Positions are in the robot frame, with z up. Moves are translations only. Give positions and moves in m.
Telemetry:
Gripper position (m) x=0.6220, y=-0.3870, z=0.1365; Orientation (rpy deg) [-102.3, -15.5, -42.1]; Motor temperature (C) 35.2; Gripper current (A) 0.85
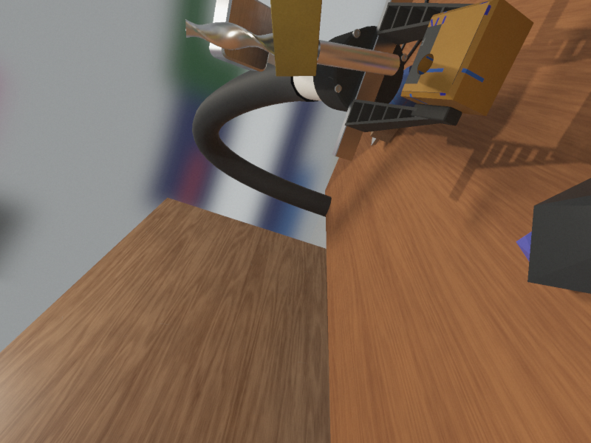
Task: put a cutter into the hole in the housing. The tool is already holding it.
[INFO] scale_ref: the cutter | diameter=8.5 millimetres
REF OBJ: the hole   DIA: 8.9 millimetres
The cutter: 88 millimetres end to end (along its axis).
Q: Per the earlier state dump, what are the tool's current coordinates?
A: x=0.6220, y=-0.3870, z=0.1365

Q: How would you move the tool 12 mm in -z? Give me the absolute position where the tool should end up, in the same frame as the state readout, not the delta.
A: x=0.6220, y=-0.3870, z=0.1245

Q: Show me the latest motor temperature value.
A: 35.2 C
